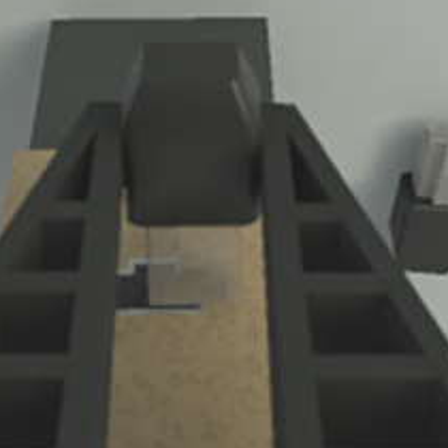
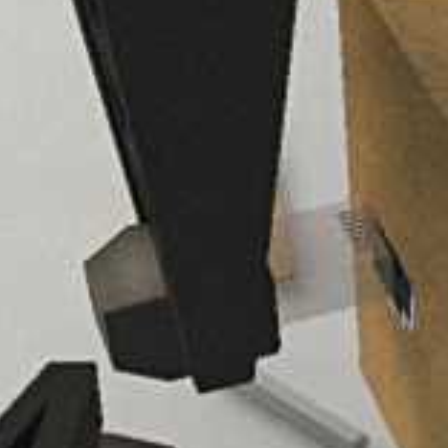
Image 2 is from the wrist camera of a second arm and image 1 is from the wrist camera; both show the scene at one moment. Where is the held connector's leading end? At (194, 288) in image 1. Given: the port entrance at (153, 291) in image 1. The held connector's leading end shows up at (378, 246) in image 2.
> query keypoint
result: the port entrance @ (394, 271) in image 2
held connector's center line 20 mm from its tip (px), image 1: (192, 164)
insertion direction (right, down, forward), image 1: [0.00, 0.82, 0.58]
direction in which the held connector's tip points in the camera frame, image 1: [0.01, 0.82, 0.57]
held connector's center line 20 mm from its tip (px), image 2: (219, 286)
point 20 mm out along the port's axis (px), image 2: (233, 312)
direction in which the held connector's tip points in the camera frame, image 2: [0.94, -0.26, 0.24]
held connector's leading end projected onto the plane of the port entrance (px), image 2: (379, 245)
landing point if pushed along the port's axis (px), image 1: (194, 289)
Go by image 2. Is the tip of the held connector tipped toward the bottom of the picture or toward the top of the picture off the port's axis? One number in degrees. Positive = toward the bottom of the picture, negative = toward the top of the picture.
0
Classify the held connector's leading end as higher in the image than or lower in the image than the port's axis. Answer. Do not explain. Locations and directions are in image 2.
higher
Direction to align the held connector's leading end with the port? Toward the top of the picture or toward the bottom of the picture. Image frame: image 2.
down
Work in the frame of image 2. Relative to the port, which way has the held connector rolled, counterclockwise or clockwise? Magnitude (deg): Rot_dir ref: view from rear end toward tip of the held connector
0°
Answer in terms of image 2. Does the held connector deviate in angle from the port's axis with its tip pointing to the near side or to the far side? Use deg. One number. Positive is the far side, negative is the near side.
0
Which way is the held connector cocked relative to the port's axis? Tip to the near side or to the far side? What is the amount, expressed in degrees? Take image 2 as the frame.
0°
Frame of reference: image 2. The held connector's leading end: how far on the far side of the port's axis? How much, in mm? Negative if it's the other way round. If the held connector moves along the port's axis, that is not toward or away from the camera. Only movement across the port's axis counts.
+4.2
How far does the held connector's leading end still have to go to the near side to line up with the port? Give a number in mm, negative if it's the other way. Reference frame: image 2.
+4.2
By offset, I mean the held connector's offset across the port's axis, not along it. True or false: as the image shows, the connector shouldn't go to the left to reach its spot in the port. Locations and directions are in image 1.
False
